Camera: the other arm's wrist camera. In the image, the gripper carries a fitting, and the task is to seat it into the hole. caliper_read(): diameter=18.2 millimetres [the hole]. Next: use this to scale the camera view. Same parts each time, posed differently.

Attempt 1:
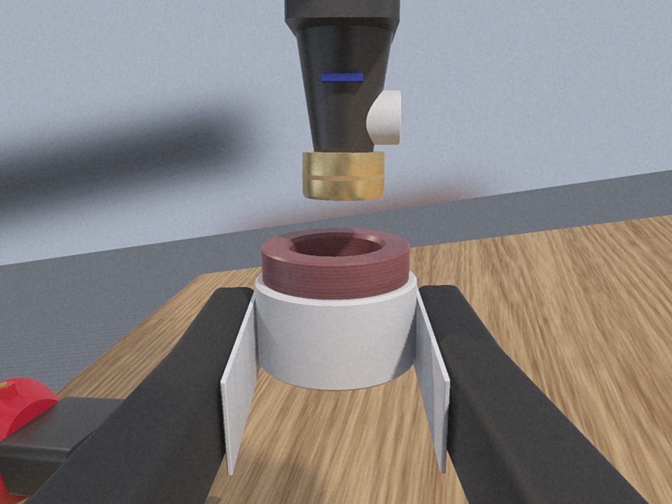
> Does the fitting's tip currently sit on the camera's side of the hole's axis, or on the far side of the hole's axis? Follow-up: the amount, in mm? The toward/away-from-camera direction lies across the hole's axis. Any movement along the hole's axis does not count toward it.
1.2 mm to the far side

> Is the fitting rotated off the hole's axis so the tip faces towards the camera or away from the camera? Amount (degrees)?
3.9° towards

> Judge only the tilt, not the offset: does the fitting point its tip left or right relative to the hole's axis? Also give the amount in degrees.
0.9° left

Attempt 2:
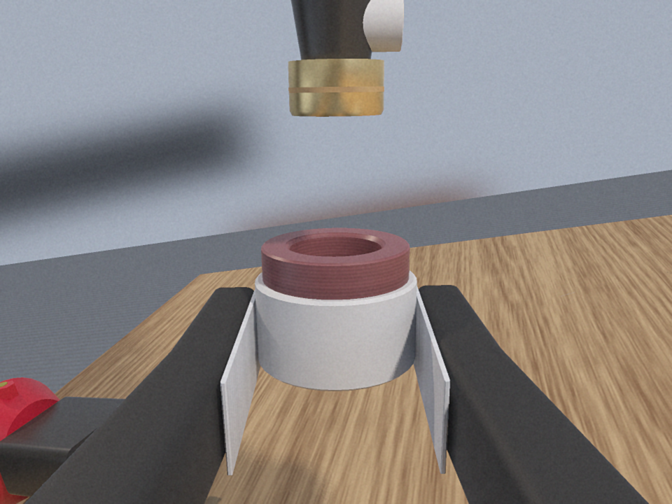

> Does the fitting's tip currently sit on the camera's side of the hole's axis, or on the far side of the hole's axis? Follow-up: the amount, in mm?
11.5 mm to the camera's side

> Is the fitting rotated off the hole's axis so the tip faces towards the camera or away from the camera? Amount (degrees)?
0.3° towards

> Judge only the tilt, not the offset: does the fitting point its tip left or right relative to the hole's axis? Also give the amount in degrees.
0.0°

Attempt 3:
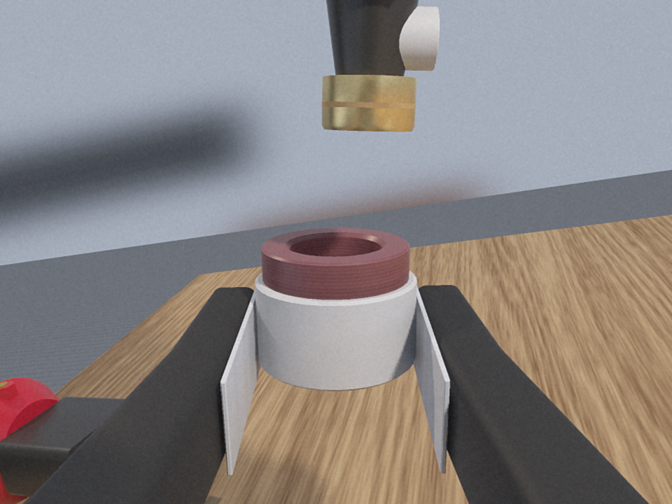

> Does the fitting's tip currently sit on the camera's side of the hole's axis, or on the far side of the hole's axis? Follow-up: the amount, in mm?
10.2 mm to the camera's side

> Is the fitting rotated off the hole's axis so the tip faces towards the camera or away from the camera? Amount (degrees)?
2.3° towards

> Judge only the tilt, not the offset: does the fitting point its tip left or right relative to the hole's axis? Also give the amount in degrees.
2.0° left

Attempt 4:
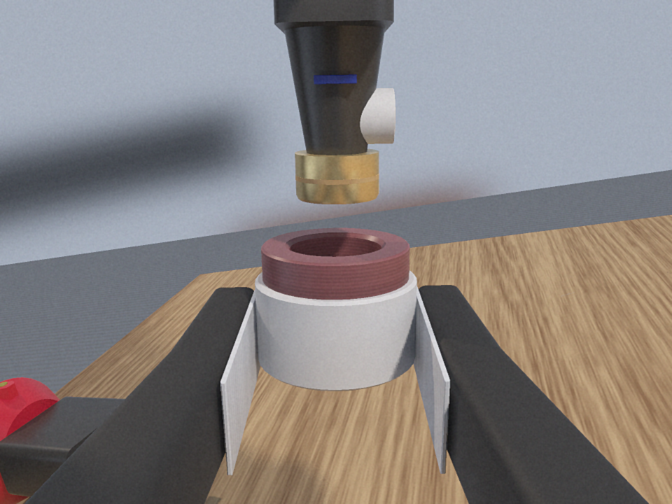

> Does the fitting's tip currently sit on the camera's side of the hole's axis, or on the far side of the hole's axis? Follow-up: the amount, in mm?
0.5 mm to the camera's side

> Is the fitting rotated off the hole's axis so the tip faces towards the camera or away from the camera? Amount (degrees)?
0.3° away

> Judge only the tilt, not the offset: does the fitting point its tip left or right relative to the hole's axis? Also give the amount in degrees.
0.3° right
